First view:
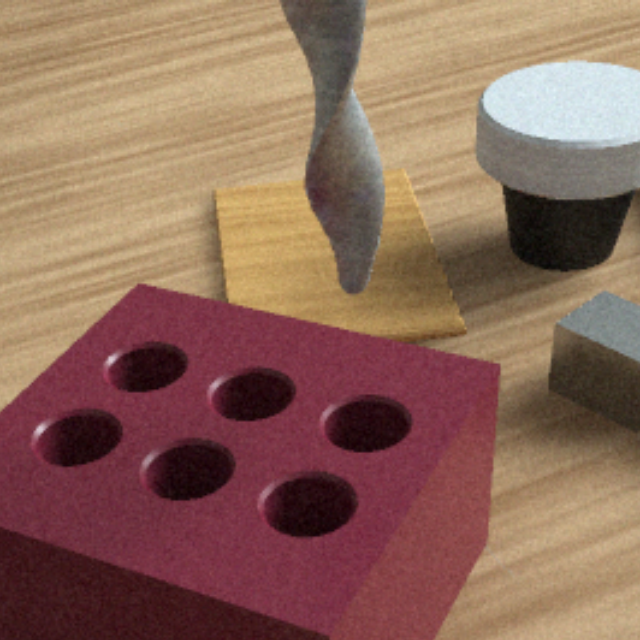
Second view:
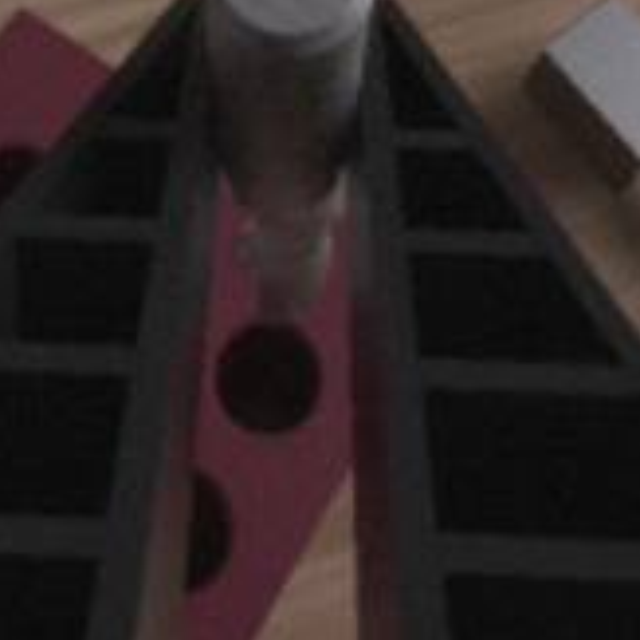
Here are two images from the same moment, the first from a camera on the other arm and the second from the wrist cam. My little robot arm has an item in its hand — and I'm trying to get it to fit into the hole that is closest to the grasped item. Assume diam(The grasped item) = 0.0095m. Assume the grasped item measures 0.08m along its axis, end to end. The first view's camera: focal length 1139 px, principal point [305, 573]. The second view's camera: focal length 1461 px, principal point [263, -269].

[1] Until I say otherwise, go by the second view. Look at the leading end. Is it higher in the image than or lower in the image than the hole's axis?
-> Higher

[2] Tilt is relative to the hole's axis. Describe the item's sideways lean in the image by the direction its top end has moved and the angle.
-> Left, 5°

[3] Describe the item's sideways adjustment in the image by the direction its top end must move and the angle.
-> Right, 5°

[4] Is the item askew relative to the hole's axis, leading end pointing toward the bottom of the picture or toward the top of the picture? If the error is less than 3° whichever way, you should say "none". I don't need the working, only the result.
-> Up

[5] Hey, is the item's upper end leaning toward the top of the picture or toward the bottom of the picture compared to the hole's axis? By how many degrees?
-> Down, 4°

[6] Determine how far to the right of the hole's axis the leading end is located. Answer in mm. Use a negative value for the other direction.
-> 0
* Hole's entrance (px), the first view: [365, 422]
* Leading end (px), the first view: [354, 272]
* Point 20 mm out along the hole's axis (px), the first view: [362, 294]
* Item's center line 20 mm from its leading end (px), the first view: [337, 125]
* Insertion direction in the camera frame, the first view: [0.06, 0.70, 0.71]
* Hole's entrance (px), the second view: [266, 376]
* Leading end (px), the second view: [279, 277]
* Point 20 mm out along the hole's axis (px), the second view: [281, 329]
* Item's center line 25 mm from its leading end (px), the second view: [281, 216]
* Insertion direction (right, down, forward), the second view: [-0.08, 0.59, 0.81]
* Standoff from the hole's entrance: 20 mm
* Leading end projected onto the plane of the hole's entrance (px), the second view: [263, 330]
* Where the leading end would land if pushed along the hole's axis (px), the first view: [358, 401]
